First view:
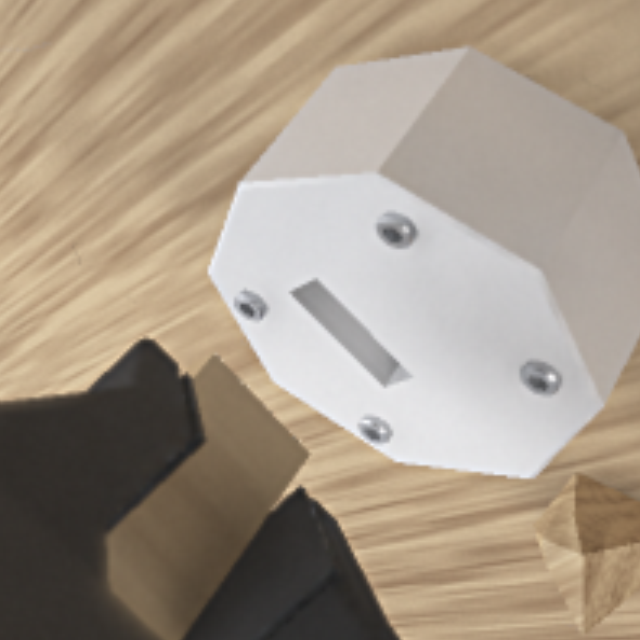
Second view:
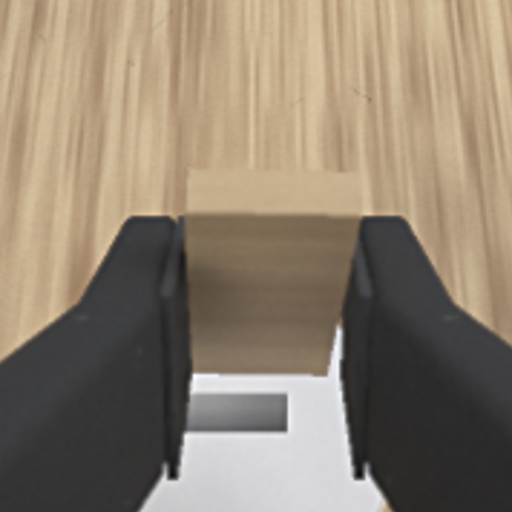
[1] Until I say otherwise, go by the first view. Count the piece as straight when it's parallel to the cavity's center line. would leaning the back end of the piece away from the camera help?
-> yes
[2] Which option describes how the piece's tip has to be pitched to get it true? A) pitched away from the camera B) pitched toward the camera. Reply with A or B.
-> B
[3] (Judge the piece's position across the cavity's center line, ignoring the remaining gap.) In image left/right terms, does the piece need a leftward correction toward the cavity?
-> No
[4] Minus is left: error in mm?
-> -5.4 mm
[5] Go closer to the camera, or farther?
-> Farther.
